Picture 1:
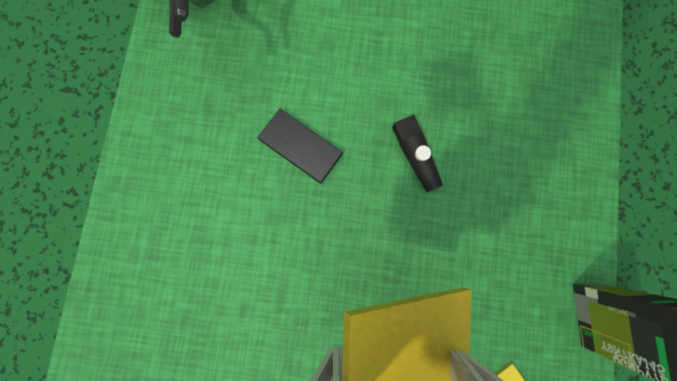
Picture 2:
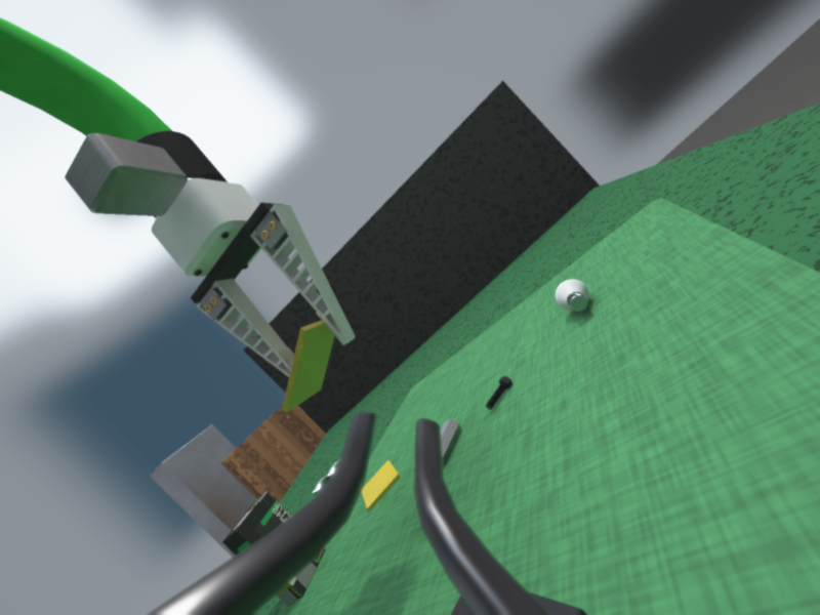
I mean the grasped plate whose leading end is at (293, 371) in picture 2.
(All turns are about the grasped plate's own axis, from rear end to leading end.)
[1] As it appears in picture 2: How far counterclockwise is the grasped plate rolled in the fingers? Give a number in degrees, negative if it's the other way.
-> 29
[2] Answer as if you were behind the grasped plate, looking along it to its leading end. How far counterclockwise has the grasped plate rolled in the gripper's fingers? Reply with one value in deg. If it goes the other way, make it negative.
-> -29
